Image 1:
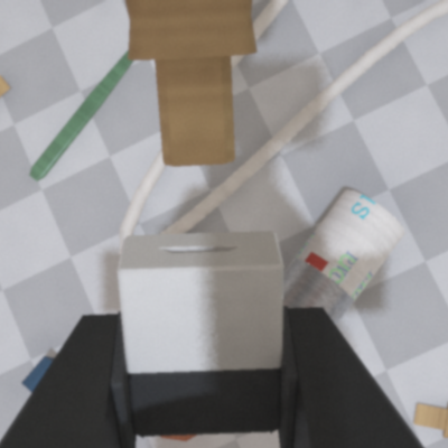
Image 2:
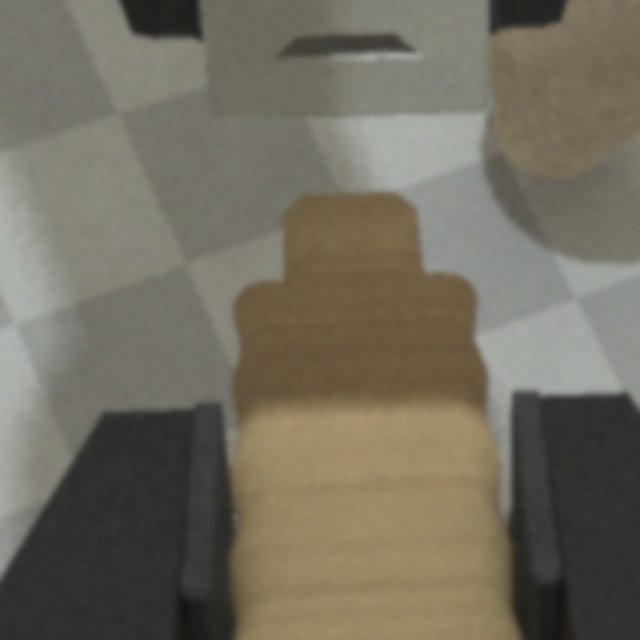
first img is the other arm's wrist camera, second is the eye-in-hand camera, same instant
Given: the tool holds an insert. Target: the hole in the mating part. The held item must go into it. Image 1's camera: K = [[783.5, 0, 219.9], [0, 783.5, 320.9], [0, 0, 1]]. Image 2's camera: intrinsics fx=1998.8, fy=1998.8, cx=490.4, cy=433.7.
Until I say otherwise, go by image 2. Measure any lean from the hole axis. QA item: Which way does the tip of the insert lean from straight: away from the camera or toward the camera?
The tip leans 3° toward the camera.
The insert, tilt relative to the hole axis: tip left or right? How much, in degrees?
1° left
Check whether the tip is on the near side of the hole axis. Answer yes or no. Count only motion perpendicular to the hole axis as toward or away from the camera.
no
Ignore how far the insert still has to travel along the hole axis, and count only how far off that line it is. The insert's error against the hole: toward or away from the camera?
Away
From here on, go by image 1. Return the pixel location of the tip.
(199, 164)
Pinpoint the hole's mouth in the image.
(200, 249)
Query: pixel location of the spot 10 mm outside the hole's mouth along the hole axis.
(197, 173)
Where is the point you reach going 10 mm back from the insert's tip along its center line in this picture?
(194, 85)
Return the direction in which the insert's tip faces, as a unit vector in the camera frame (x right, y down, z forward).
[0.05, 0.89, 0.45]
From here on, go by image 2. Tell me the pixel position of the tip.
(349, 200)
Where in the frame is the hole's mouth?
(346, 46)
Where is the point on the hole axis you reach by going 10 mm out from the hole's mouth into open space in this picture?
(347, 107)
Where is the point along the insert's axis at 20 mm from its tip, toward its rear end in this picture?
(359, 366)
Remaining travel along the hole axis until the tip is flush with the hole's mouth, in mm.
9 mm
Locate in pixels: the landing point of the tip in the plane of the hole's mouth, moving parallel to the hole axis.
(348, 145)
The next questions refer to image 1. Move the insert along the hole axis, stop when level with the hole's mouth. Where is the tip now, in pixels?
(201, 225)
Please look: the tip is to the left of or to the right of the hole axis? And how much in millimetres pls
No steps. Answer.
0 mm
